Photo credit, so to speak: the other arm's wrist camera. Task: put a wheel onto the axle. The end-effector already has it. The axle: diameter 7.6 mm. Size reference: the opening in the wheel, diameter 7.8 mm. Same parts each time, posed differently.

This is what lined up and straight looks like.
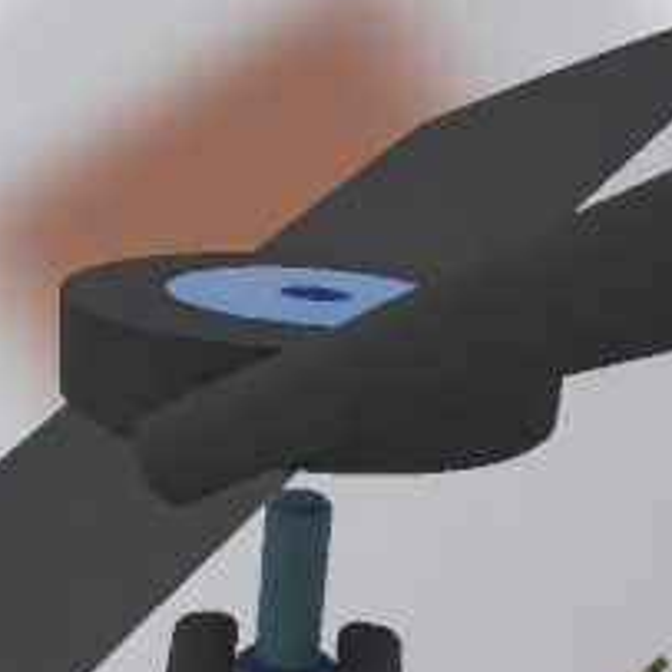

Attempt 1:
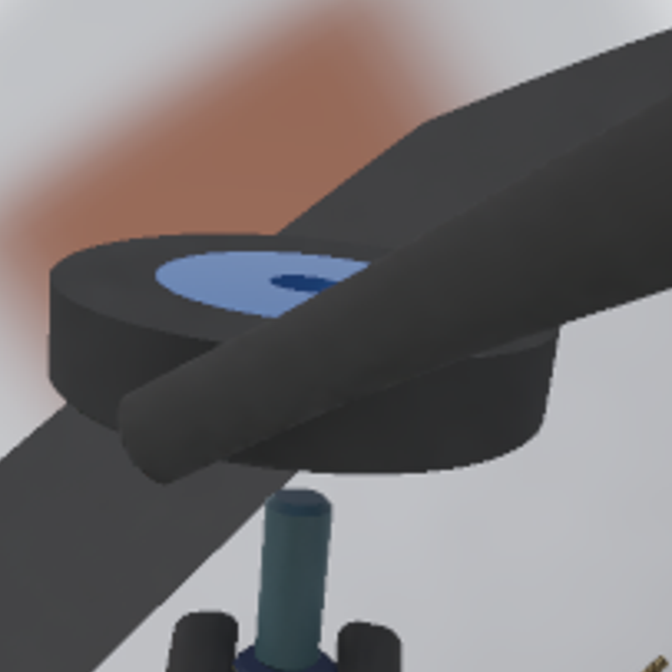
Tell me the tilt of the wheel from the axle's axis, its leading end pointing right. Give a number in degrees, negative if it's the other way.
-1
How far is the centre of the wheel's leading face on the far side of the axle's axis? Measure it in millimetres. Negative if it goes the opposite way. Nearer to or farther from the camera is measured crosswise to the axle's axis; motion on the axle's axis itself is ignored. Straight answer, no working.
0.5
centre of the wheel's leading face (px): (296, 383)
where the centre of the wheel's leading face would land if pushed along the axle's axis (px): (288, 493)
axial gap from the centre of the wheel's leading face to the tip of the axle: 12.8 mm

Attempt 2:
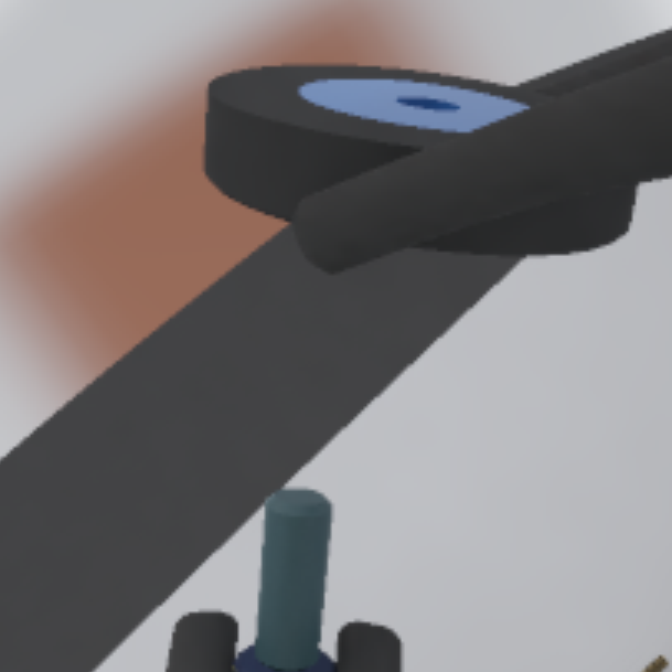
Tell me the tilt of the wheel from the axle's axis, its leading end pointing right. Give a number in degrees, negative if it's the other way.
-1
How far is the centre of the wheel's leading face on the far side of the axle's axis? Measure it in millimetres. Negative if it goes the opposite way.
27.2
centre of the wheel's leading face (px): (417, 188)
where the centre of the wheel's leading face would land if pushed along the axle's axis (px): (393, 433)
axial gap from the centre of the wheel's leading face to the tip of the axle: 32.3 mm

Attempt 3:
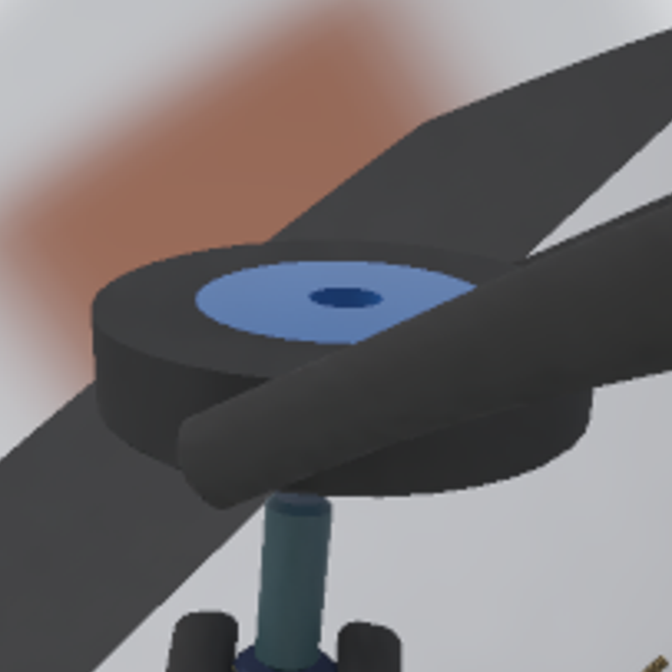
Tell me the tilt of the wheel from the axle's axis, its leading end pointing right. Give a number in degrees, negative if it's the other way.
3
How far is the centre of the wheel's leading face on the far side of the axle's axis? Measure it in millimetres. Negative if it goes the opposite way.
1.2
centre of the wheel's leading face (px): (343, 395)
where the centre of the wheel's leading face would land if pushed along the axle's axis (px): (334, 495)
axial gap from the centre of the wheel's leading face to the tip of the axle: 11.6 mm

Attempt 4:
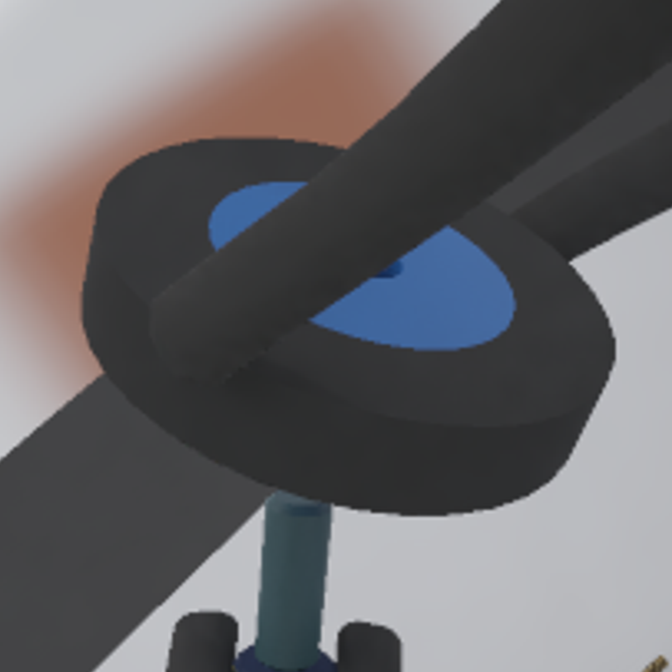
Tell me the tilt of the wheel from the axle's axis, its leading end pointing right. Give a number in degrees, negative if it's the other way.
-11
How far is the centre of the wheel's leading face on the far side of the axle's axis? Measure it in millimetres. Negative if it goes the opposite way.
-2.5
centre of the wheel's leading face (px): (335, 346)
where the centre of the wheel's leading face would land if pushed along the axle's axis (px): (321, 506)
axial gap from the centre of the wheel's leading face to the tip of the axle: 17.8 mm

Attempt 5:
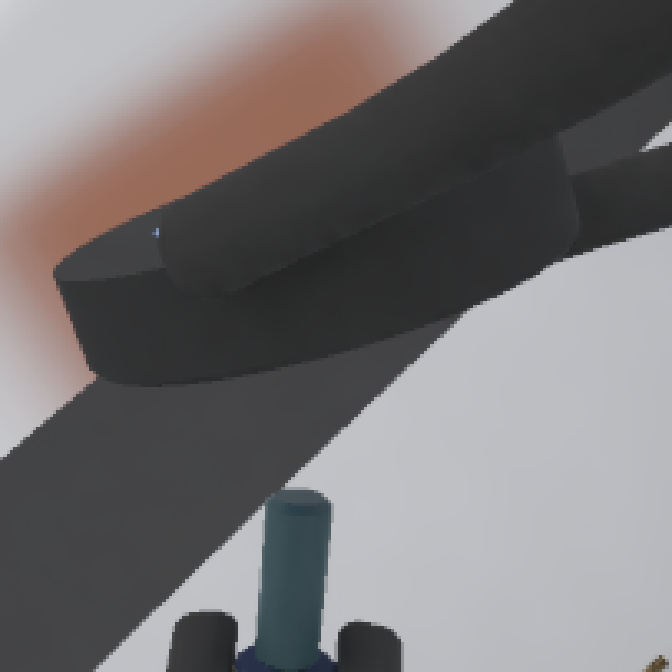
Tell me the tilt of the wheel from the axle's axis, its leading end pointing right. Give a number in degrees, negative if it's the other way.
21
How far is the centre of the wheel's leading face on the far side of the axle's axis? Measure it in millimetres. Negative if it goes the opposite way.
-0.2
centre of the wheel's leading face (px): (331, 285)
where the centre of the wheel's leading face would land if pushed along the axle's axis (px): (314, 498)
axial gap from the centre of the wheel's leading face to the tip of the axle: 23.8 mm

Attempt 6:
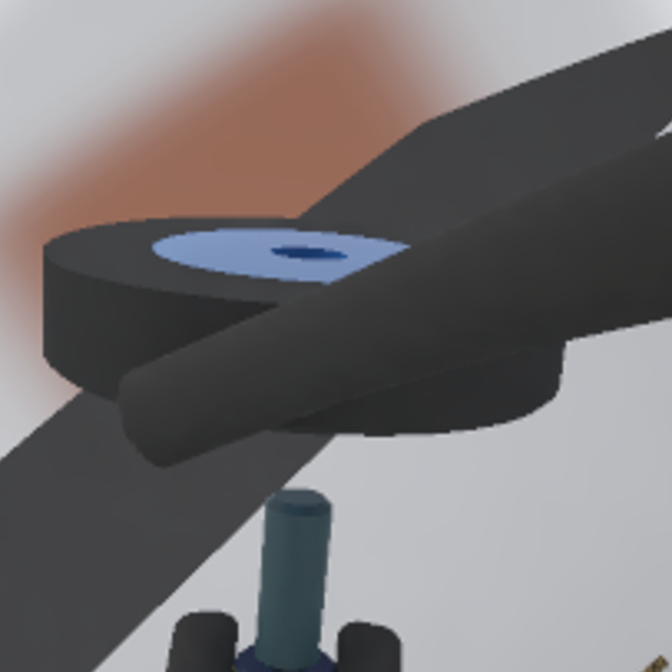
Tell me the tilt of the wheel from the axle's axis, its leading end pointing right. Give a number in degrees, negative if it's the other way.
0
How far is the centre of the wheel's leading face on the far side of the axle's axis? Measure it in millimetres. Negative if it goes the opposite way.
-3.4
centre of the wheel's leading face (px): (301, 358)
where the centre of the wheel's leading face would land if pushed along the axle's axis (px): (290, 506)
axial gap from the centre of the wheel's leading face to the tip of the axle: 16.5 mm

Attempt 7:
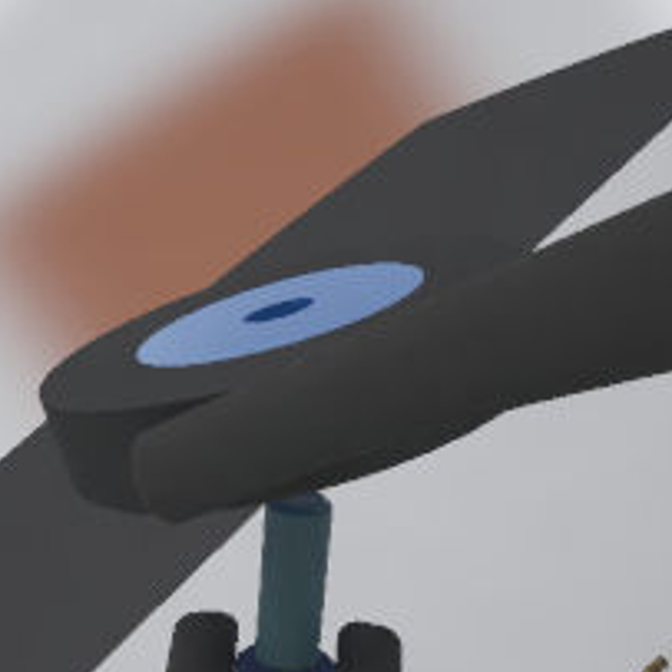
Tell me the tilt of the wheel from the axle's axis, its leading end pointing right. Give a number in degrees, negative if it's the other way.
20
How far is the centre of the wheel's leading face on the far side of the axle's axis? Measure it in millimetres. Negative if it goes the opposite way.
0.1
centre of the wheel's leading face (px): (307, 406)
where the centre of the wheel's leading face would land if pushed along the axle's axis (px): (300, 496)
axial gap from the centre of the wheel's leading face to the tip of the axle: 10.4 mm
